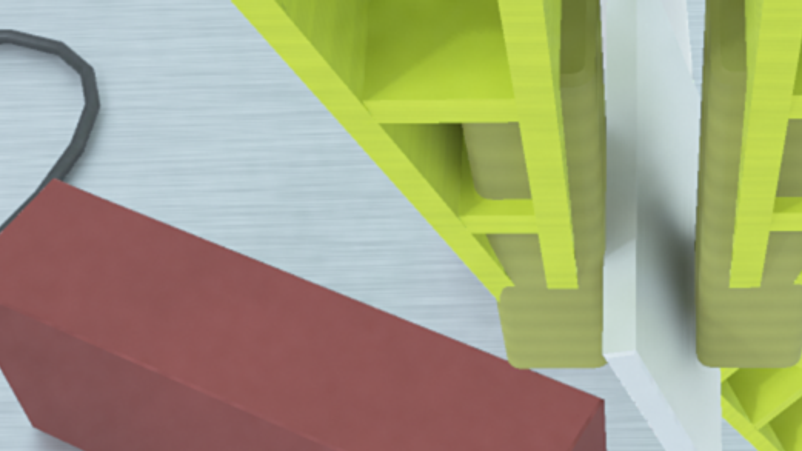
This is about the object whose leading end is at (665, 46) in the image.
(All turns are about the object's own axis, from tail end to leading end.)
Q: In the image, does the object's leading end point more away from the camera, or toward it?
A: Away
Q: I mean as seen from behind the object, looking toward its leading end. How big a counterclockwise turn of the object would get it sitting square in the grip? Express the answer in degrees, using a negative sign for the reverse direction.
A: -15
